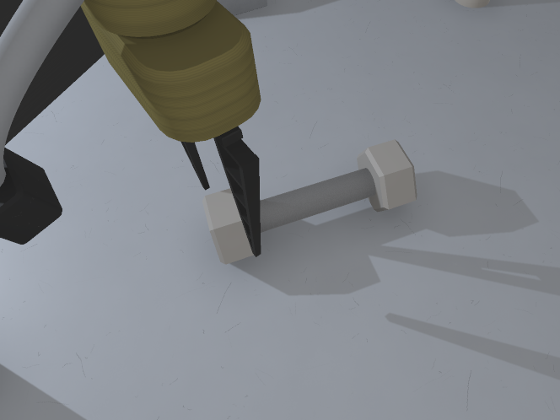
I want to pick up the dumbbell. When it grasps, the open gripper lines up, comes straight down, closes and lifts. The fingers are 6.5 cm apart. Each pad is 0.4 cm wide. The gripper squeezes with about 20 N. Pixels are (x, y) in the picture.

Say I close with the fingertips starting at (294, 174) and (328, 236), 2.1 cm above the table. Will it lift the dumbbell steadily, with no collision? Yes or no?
Yes
